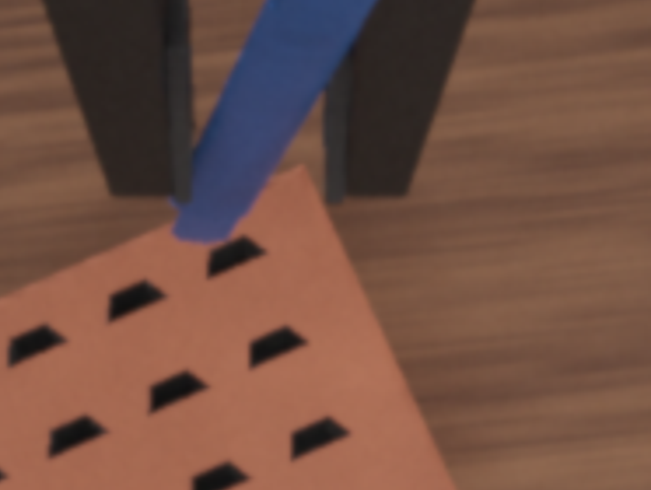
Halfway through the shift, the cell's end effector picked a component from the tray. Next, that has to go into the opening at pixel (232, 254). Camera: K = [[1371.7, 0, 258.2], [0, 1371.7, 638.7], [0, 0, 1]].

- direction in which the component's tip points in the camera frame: [-0.30, 0.20, 0.93]
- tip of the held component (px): (192, 238)
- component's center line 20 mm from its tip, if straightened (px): (182, 161)
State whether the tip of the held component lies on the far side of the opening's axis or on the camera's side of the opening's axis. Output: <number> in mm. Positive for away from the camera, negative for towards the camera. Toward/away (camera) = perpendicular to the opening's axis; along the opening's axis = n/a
-2.0
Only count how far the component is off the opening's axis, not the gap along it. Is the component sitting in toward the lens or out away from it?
in
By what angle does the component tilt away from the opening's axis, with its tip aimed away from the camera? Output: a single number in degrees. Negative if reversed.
-7
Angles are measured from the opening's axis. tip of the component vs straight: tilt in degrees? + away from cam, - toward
-7°
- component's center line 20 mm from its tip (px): (246, 138)
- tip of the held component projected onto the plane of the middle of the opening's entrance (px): (197, 274)
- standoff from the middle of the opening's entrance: 12.0 mm
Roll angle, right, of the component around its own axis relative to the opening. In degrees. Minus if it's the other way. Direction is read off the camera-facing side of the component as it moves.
-24
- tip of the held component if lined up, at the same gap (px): (230, 216)
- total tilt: 19°
